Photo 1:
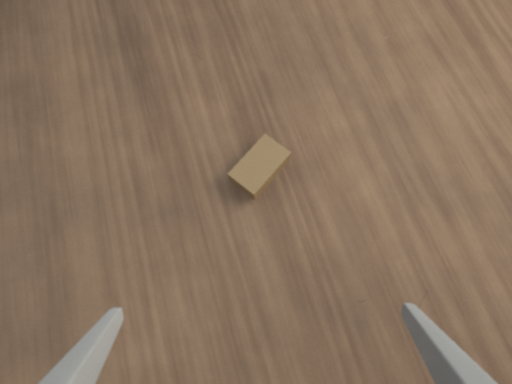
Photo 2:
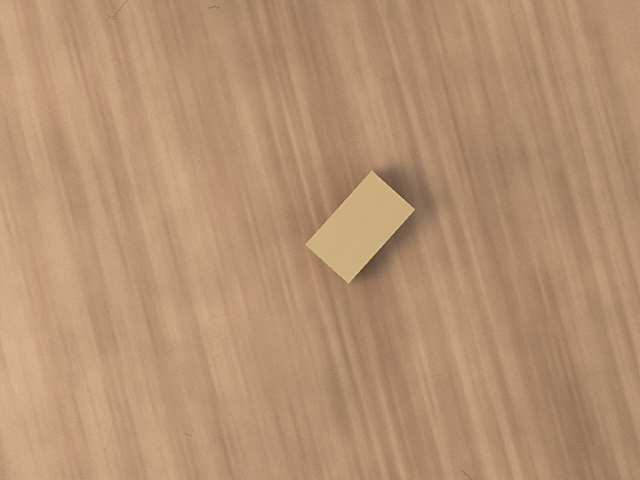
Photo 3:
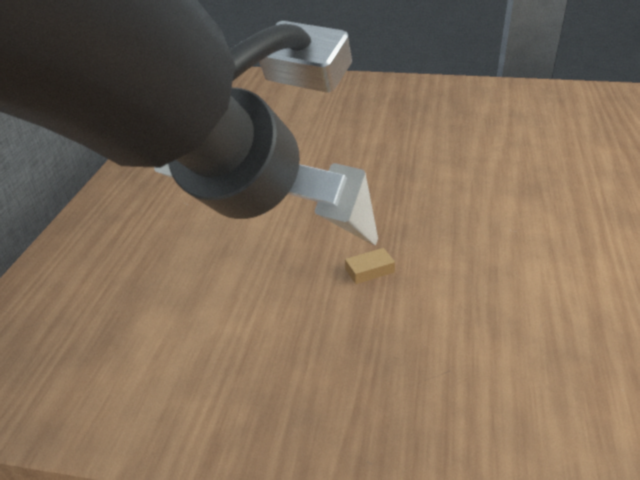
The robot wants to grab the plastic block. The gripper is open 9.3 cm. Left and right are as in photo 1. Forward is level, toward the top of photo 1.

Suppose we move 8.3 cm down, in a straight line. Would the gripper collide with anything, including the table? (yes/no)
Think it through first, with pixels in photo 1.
Path of the gripper's tip: [261, 311] to [261, 313]
Height above the table: 12.5 cm to 4.2 cm
Nothing is in the way.
Answer: no

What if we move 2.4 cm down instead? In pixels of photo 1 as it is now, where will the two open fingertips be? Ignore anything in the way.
[145, 313] and [378, 310]

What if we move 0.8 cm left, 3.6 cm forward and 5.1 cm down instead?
[153, 240] and [338, 236]

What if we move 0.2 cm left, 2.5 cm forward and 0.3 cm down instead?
[128, 240] and [381, 235]

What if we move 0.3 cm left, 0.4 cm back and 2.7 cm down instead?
[138, 324] and [370, 321]

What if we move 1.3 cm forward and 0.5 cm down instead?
[133, 274] and [390, 270]

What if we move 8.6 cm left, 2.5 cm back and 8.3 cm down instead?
[14, 365] and [187, 362]
